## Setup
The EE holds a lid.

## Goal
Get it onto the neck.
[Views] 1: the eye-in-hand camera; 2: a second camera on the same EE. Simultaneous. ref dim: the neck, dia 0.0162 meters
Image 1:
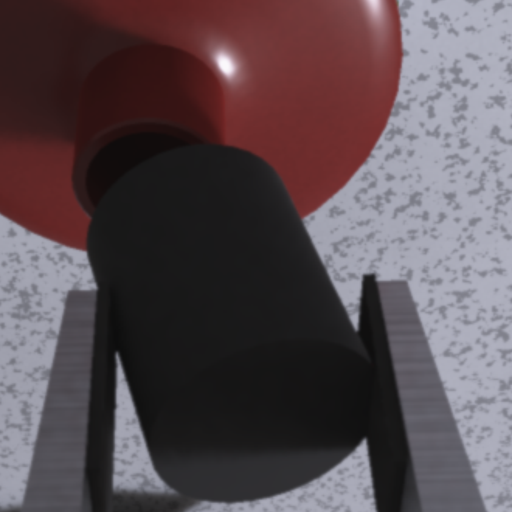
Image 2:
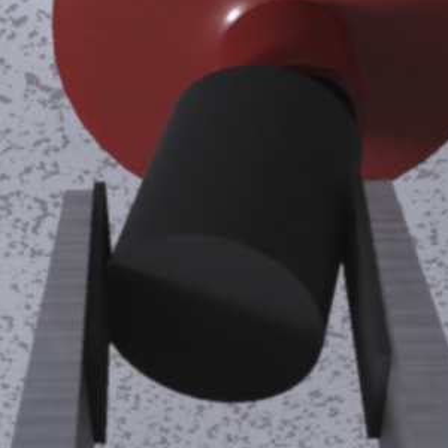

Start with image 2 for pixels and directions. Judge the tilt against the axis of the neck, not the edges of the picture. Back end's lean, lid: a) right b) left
b
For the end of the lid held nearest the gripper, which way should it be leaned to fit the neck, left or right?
right
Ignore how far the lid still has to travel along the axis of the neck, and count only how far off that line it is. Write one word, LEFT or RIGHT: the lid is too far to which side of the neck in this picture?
LEFT
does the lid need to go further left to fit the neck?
no
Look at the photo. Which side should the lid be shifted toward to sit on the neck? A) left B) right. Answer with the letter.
B
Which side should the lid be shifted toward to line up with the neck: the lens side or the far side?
the far side
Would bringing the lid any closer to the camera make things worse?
Yes
